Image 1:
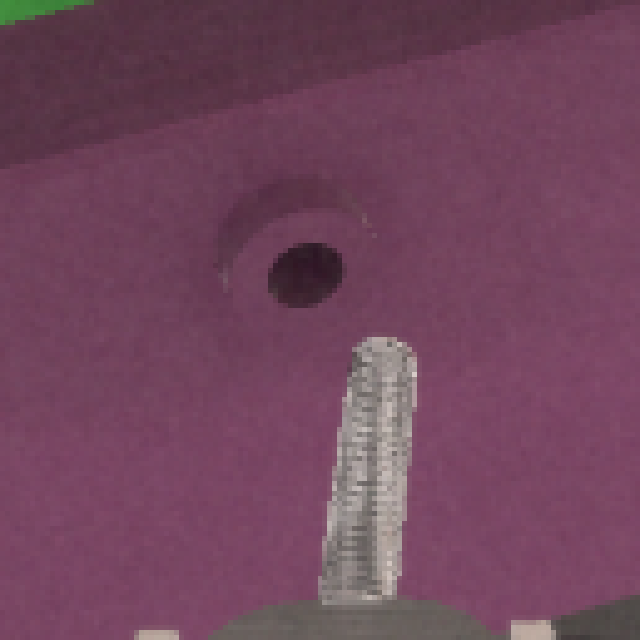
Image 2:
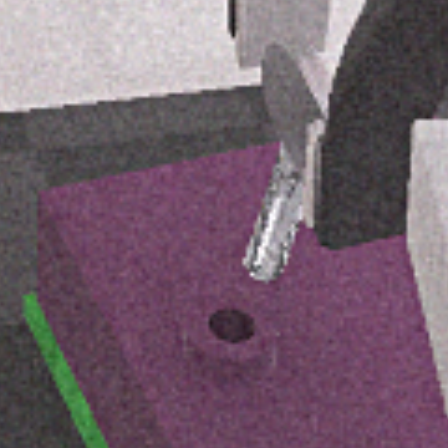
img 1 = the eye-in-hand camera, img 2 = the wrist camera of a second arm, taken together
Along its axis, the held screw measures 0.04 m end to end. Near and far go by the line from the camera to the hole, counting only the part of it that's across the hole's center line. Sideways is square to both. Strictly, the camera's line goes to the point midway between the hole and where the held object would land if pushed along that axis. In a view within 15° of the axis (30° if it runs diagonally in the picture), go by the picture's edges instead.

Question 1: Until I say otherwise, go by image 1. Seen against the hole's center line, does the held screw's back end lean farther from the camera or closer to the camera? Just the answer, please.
closer
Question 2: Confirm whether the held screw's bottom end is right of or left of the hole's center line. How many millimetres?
2.6 mm right
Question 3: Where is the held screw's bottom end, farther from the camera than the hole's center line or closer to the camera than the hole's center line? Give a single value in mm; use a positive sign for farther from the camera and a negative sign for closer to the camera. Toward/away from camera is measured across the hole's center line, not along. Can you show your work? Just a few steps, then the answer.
Image 1: leading end at (383,362), hole at (306,275)
Image 2: leading end at (263,264), hole at (231,325)
Let g be the gap along the axis, d the offset away from image 1's camera, and s the offset to the right in image 1
s ≈ 2.6 mm
In image 1 it looks 8.2 mm out along the axis: 0.63 g + 0.77 d - 0.01 s = 8.2
In image 2 it looks 3.3 mm across the axis (right is positive): 0.76 d - 0.65 s = 3.3
Solving: g = 5.0 mm, d = 6.6 mm
Final answer: 6.6
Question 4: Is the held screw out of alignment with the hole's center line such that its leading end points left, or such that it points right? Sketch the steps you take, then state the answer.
Leading end at (383,362)
20 mm back along its center line: (362,550)
If it were straight, that would be at (472,549)
The difference has a component of 100.1 px left
At about 15.3 px/mm, that's 100.1 / 15.3 = 6.5 mm
Its back end leans asin(6.5 / 20) = 19° that way, so its leading end points right
Final answer: right
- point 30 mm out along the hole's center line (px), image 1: (431,558)
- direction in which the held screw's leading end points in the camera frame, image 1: [0.15, -0.58, 0.80]
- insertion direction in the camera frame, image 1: [-0.21, -0.58, 0.79]
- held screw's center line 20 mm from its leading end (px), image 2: (291,182)
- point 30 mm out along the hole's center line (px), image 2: (249,130)
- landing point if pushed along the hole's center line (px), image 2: (260,294)
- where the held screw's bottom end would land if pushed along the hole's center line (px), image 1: (364,321)
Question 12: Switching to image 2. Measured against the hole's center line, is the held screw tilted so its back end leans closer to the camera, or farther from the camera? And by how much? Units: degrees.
20 degrees closer
